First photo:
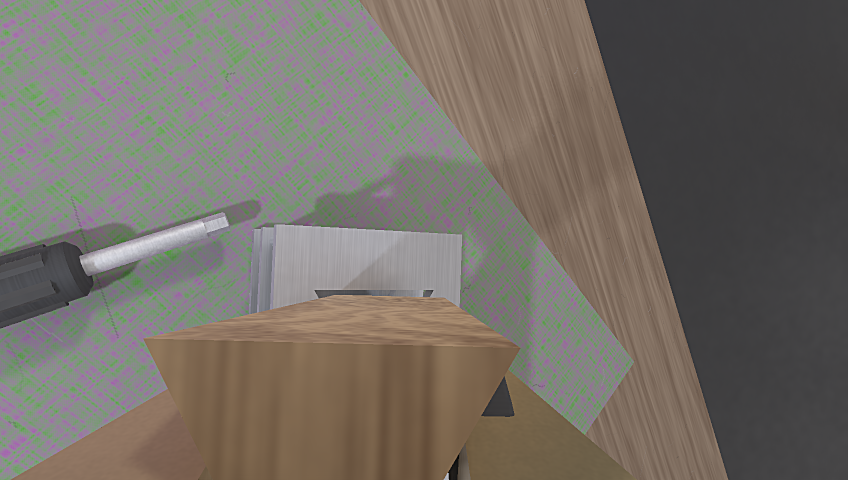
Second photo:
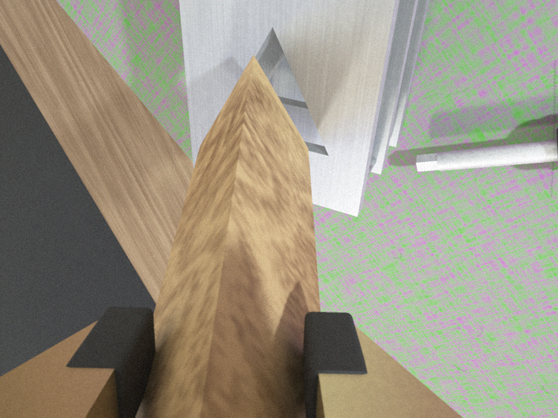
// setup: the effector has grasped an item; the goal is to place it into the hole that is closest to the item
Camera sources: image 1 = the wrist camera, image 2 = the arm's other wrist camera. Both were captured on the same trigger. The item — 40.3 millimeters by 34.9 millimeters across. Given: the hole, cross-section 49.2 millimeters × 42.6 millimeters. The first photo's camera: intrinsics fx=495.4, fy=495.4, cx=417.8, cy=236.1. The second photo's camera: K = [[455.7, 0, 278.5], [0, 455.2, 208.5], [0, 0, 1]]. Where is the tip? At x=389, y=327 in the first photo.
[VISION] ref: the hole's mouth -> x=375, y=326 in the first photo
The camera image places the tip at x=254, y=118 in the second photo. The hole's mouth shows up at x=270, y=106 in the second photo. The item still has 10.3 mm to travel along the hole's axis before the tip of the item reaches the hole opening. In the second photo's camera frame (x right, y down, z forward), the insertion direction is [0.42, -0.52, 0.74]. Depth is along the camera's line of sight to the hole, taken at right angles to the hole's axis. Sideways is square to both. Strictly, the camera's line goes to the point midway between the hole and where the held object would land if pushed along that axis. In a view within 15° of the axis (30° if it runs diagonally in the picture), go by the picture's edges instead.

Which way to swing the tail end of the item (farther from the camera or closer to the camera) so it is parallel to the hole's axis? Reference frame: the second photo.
farther
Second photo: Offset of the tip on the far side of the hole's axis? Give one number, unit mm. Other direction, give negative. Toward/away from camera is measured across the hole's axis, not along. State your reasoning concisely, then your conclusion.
The second photo: tip at x=254, y=118, hole at x=270, y=106
The first photo: tip at x=389, y=327, hole at x=375, y=326
Let g be the gap along the axis, d the offset away from the second photo's camera, and s the offset downward in the second photo
s ≈ -0.2 mm
In the second photo it looks 7.2 mm out along the axis: 0.56 g + 0.83 d = 7.2
In the first photo it looks -1.5 mm across the axis (down is positive): -0.94 d - 0.35 s = -1.5
Solving: g = 10.4 mm, d = 1.7 mm
Answer: 1.7
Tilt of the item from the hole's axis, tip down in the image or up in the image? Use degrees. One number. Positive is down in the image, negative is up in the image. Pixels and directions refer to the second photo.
-19
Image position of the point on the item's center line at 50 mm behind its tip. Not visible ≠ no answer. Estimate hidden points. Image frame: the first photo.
x=379, y=346
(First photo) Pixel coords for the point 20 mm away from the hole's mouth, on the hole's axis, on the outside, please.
x=395, y=335
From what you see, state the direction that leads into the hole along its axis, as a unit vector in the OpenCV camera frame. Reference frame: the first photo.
[-0.42, 0.01, 0.91]
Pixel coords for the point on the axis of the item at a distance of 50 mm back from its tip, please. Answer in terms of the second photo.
x=244, y=207
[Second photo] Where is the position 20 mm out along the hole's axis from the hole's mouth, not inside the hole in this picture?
x=244, y=127
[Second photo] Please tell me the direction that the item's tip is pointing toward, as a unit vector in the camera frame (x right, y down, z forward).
[0.01, -0.63, 0.77]
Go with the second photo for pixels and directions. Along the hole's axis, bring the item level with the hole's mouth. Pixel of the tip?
x=266, y=108
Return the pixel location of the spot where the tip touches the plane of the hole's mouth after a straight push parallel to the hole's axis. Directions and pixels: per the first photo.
x=379, y=323
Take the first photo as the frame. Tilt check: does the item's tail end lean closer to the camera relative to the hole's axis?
yes
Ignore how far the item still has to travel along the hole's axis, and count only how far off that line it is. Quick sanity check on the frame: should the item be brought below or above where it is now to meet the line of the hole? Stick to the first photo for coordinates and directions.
Below
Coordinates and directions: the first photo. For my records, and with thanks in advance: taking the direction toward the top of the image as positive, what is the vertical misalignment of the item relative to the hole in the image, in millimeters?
+1.5 mm
